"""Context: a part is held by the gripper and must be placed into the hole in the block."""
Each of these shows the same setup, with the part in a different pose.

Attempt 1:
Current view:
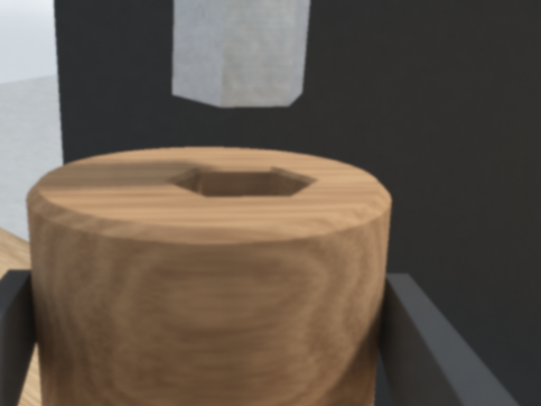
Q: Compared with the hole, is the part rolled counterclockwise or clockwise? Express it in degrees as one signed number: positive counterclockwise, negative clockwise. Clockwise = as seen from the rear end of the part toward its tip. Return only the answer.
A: 10
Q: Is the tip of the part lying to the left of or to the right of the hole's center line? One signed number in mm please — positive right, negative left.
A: -0.7
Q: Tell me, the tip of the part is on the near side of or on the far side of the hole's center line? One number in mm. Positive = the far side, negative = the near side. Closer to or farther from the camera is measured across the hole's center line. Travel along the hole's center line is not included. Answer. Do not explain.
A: 5.4
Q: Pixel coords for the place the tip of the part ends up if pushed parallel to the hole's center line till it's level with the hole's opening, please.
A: (236, 172)
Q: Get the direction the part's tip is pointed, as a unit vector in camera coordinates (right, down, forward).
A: [-0.04, 0.89, 0.45]
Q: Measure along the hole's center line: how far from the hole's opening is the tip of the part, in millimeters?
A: 11.3 mm

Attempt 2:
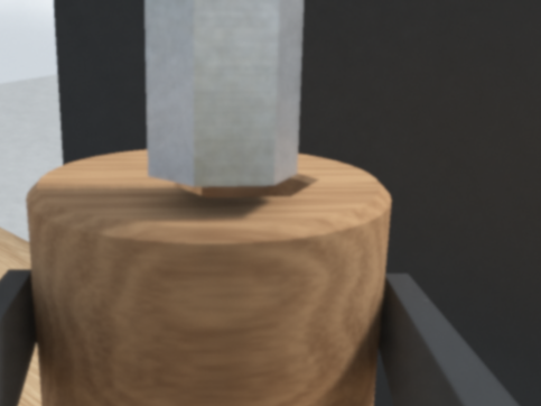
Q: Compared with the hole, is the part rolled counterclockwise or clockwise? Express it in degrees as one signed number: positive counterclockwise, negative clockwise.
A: 4
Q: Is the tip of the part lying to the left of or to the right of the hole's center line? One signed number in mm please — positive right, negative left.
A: -2.5
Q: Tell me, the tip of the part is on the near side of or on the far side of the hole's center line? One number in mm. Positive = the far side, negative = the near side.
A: -12.7
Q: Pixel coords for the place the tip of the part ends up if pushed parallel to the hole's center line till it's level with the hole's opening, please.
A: (223, 202)
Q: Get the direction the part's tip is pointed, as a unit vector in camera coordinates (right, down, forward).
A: [0.00, 0.94, 0.33]
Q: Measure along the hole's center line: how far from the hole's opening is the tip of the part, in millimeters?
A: 3.6 mm

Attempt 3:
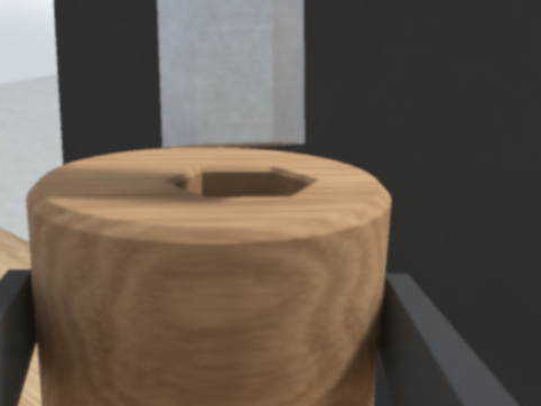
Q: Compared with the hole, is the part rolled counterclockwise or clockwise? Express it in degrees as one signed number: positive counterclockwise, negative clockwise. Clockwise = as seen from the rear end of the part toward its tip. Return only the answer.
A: -3
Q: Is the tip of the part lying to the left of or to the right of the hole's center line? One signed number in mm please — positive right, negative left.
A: -1.2
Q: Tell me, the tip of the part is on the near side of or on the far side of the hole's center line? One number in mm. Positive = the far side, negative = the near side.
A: -4.1
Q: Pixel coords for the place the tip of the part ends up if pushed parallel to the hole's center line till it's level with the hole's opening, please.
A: (232, 187)
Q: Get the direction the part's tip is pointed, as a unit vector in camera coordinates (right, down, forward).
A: [0.03, 0.98, 0.18]
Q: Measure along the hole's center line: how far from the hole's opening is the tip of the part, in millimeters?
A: 5.7 mm

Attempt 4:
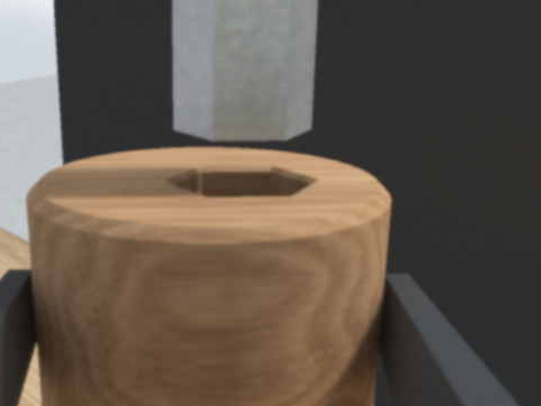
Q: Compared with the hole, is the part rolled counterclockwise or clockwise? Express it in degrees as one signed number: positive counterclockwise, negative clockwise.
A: 0
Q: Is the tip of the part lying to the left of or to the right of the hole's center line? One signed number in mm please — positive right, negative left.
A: 0.0
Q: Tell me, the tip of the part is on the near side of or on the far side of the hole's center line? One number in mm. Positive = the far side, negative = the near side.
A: 0.0
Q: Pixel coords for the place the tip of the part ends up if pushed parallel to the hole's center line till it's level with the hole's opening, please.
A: (241, 180)
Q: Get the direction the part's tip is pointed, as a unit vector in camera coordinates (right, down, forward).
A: [0.00, 0.92, 0.39]
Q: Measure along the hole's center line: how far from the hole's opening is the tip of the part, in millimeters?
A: 7.1 mm

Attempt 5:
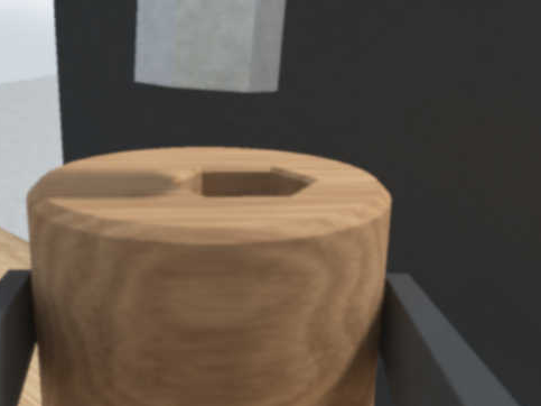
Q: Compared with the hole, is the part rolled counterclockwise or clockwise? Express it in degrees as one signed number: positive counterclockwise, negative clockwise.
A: 0
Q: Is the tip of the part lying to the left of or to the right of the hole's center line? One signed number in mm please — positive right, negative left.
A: -5.0
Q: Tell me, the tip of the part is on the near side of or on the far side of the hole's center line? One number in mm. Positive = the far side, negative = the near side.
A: -1.9
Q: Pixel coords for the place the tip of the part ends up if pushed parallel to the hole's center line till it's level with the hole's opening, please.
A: (205, 183)
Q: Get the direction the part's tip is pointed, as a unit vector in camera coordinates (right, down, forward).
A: [-0.07, 0.95, 0.32]
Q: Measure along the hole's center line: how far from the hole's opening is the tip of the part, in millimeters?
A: 13.2 mm

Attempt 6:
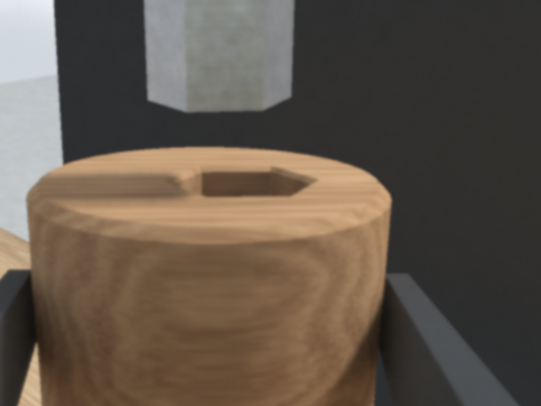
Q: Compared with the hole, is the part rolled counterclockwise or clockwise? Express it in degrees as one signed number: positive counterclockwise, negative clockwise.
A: 0
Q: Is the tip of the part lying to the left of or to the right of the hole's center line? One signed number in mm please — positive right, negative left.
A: -3.2
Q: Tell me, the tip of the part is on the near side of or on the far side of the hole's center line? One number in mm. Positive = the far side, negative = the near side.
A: -2.9
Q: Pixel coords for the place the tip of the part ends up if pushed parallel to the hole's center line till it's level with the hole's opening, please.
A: (218, 184)
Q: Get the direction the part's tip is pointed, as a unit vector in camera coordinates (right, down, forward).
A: [0.01, 0.90, 0.44]
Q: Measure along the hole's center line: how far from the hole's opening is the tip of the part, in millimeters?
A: 11.7 mm

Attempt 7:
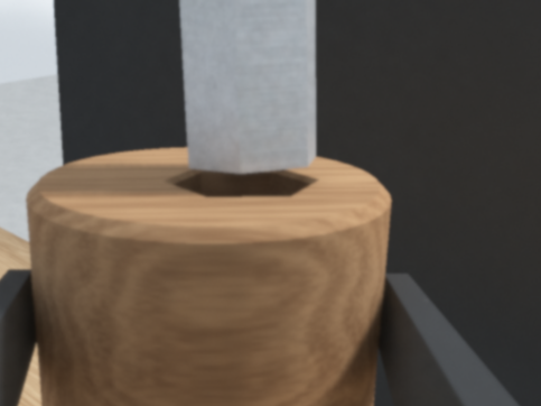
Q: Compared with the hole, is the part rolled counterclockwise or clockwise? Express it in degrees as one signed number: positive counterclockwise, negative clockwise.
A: 13
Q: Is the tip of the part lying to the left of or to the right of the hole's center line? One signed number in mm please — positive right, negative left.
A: 1.6
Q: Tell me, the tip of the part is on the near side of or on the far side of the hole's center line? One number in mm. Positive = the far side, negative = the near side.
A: 1.3
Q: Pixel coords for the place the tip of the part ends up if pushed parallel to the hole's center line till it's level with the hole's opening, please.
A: (253, 178)
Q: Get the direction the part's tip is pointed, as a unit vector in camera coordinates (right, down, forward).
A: [0.05, 0.94, 0.33]
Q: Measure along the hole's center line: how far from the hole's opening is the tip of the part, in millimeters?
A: 2.3 mm

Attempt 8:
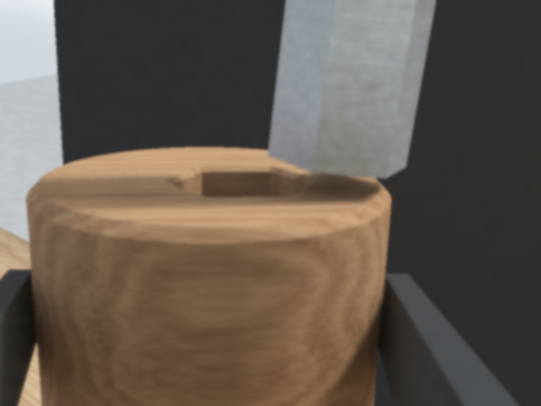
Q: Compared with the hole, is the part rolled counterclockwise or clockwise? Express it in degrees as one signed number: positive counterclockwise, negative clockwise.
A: -1
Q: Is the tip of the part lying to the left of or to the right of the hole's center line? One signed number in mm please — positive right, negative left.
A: 13.1
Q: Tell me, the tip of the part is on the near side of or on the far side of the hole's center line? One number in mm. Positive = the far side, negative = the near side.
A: -2.4
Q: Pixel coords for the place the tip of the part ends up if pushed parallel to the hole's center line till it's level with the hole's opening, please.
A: (335, 186)
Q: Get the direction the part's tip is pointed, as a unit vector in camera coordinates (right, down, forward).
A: [-0.09, 0.92, 0.39]
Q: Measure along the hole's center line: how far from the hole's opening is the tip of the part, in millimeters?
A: 3.5 mm
